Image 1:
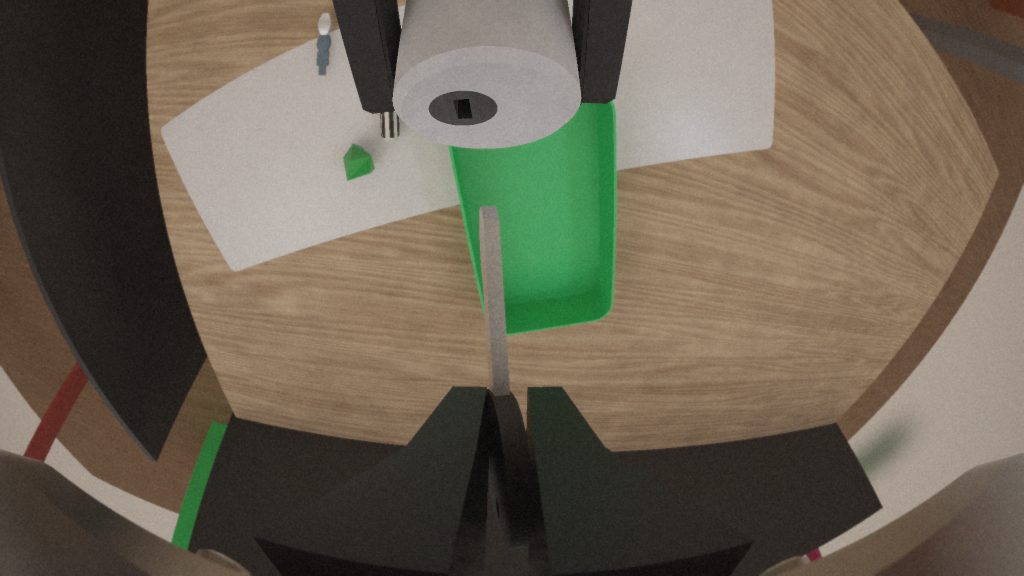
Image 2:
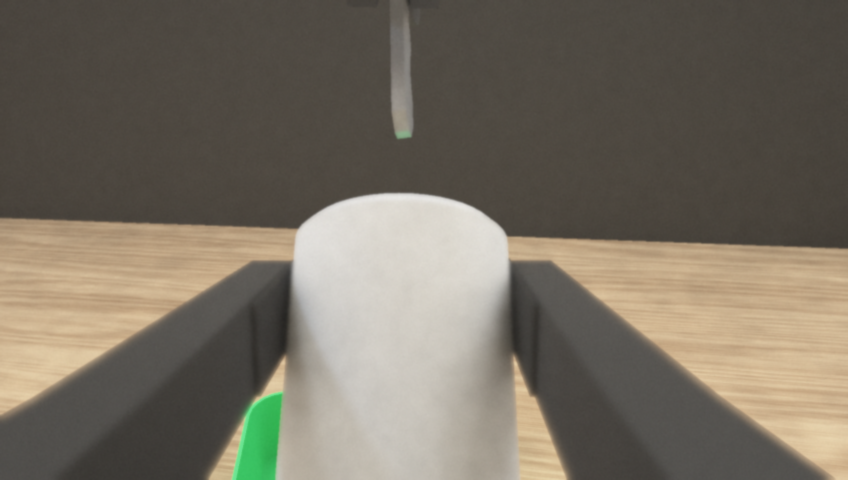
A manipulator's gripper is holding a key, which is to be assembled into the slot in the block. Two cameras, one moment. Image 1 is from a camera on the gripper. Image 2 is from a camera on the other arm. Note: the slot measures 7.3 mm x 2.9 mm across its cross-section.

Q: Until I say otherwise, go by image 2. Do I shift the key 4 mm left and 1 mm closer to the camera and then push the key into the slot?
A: No. That move goes the wrong way. Roll the key 11° counterclockwise, as seen from its tail end. Move the key 4 mm right and 1 mm closer to the camera. Then guide it straight in.

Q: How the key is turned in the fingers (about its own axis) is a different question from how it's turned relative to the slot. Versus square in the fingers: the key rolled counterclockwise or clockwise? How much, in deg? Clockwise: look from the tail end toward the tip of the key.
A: 11° clockwise
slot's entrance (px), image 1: [463, 109]
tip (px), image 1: [487, 208]
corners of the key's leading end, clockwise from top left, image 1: [480, 206], [495, 206], [494, 209], [479, 209]
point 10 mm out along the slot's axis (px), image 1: [462, 156]
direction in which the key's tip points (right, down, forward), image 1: [-0.06, -0.99, 0.08]
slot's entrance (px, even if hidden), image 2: [427, 231]
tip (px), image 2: [403, 134]
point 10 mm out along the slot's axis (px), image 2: [426, 180]
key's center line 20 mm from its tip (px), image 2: [401, 47]
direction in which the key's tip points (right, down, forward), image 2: [0.03, 0.92, -0.40]
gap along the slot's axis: 20 mm
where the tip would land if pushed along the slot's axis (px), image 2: [401, 232]
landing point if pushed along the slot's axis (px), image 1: [486, 109]

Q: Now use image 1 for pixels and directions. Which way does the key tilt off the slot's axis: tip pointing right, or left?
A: left
